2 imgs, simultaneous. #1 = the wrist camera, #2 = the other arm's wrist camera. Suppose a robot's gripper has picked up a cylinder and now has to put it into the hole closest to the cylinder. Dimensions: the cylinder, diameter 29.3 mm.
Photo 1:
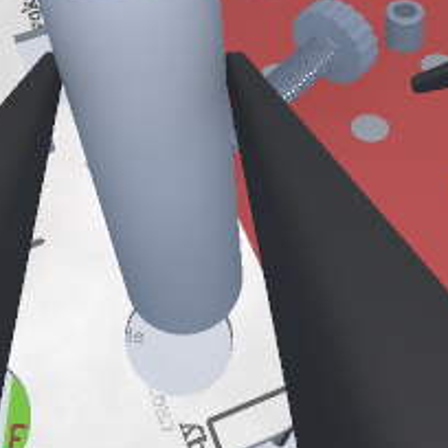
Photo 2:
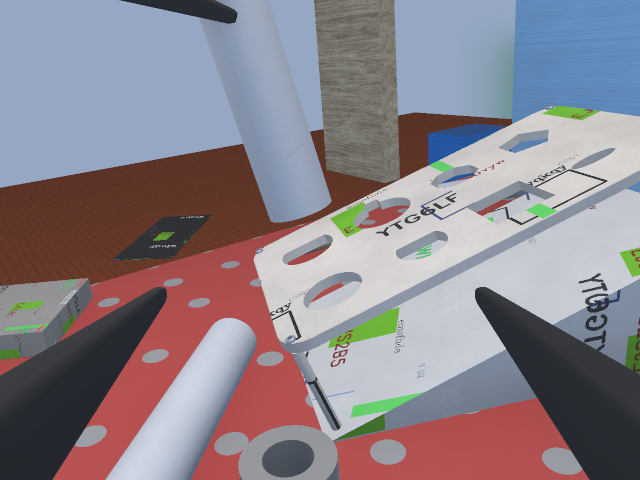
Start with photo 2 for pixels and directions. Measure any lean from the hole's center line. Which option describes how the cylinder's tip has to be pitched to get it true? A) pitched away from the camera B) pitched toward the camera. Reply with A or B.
A

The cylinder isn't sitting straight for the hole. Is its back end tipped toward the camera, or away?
Away

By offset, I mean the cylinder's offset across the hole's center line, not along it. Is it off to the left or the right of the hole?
right

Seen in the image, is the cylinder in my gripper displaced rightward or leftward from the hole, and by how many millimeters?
Rightward, 2.8 mm

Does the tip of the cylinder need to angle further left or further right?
Further right

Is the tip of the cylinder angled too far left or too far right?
Too far left

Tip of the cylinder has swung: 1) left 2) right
1
